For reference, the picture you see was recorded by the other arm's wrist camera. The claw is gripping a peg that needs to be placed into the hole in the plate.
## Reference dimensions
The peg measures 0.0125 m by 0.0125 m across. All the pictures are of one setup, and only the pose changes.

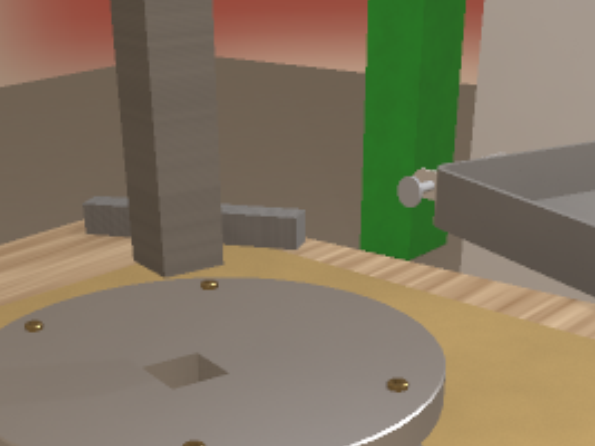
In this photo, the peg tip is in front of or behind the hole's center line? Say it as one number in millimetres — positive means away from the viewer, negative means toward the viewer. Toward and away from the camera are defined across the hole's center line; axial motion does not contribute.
0
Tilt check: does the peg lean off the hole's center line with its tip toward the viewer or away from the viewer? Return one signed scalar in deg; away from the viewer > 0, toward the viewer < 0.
0.0

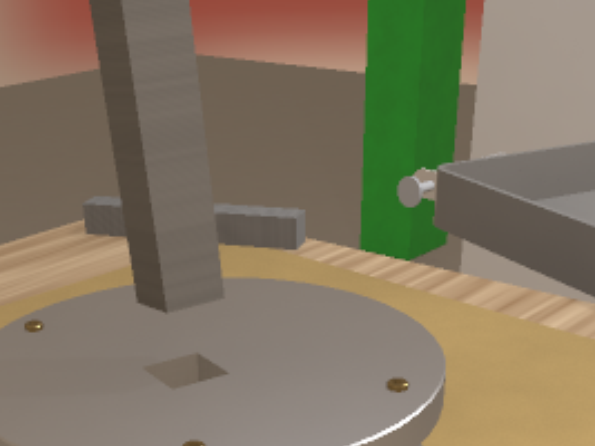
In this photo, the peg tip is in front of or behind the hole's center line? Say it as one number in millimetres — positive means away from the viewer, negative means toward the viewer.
0
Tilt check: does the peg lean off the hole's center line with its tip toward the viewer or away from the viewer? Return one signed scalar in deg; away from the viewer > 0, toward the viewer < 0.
-6.0

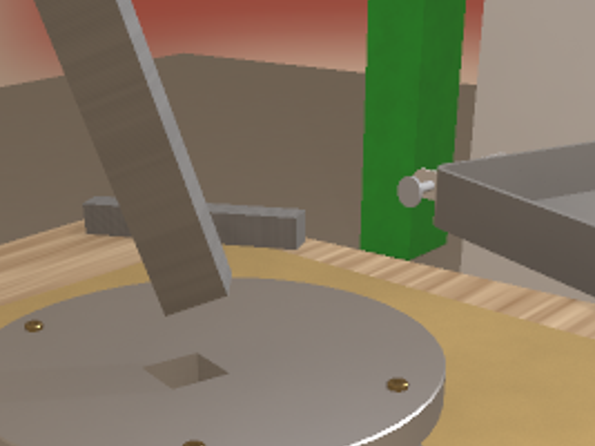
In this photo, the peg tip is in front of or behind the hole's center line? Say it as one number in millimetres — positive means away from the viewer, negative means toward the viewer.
-1
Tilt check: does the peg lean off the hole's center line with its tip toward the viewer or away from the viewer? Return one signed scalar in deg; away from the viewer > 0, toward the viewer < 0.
-2.0

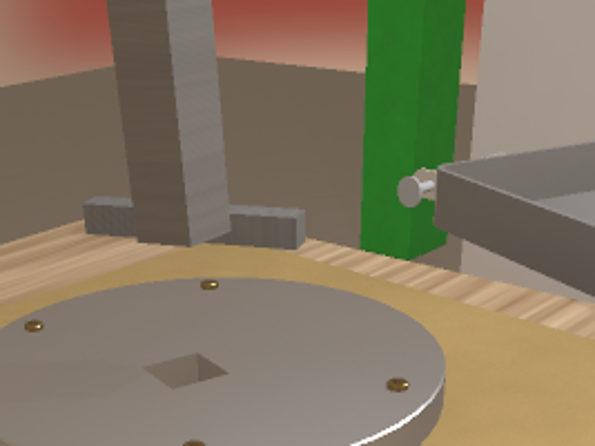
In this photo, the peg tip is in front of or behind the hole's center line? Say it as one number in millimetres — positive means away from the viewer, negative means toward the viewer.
0
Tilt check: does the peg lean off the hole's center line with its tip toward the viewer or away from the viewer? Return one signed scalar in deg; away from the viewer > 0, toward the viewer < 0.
-4.0

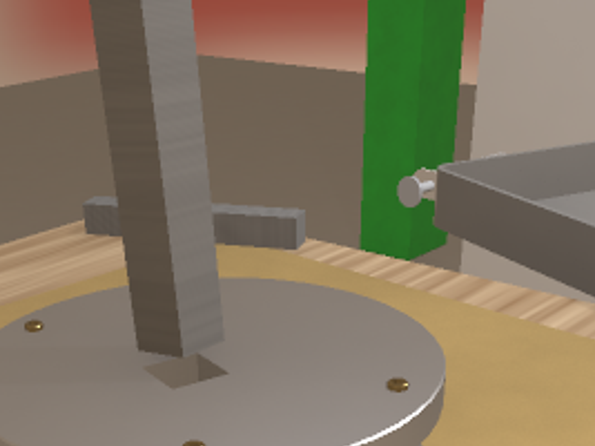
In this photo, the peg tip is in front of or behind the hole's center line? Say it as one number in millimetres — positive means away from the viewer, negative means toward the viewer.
5
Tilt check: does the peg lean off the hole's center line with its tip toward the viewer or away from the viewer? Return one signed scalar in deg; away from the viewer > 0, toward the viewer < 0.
-6.0

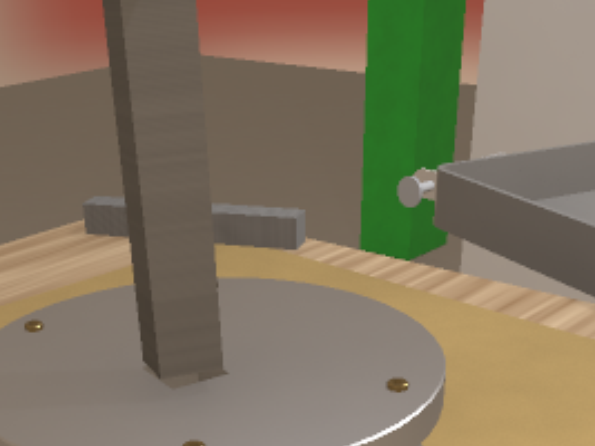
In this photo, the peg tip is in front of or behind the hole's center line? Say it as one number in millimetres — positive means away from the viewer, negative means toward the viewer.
-6
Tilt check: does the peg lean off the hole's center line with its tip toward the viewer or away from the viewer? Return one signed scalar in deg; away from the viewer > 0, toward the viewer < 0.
-4.9

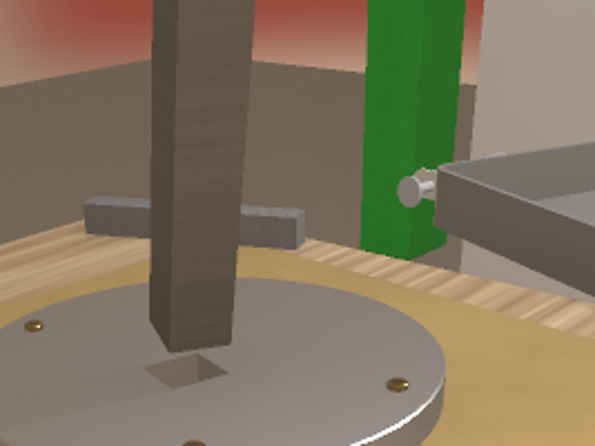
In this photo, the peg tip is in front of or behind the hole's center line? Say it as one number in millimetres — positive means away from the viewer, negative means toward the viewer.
-1
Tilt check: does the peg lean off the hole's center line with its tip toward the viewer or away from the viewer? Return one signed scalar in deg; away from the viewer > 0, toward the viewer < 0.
9.8

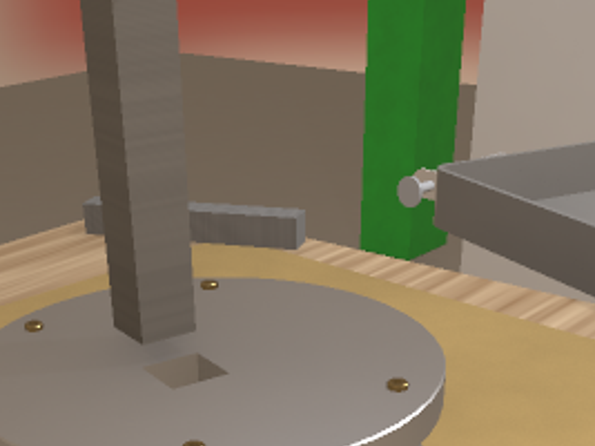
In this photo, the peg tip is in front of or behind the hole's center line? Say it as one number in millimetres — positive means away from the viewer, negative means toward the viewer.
12
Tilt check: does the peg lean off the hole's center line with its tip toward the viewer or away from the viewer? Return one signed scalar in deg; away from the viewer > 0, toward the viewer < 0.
0.0
